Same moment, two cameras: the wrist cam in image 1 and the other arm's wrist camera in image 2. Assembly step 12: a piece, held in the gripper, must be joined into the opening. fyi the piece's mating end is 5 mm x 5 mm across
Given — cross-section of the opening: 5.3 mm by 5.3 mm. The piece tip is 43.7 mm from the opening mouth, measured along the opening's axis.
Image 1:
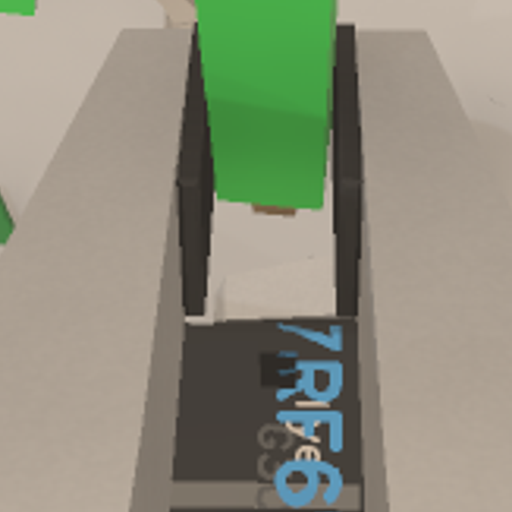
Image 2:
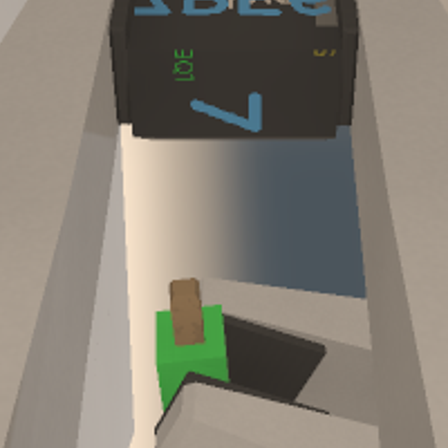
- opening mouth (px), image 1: (277, 370)
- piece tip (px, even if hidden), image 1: (276, 200)
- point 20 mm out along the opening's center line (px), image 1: (276, 311)
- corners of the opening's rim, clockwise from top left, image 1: (259, 352), (296, 352), (296, 388), (258, 387)
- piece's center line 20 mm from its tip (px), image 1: (274, 119)
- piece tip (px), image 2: (183, 287)
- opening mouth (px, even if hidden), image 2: (198, 74)
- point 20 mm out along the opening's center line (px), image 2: (201, 178)
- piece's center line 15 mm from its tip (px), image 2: (191, 348)
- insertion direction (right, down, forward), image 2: [0.01, -0.87, -0.50]
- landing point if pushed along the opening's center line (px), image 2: (175, 74)
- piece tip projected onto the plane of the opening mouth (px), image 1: (278, 347)
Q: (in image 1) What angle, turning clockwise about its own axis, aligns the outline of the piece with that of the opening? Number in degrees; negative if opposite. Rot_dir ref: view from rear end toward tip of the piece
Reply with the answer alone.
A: -5
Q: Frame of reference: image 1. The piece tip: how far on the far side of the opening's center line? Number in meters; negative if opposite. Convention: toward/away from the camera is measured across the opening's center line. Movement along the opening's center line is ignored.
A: 0.0034
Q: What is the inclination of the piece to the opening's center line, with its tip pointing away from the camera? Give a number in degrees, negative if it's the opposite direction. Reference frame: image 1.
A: 4
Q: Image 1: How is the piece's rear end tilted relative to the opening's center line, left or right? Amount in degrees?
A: 0 degrees
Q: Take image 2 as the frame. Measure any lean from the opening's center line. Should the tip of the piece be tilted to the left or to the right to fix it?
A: The tip should be tilted to the right.
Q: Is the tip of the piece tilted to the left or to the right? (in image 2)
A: The tip is tilted to the left.
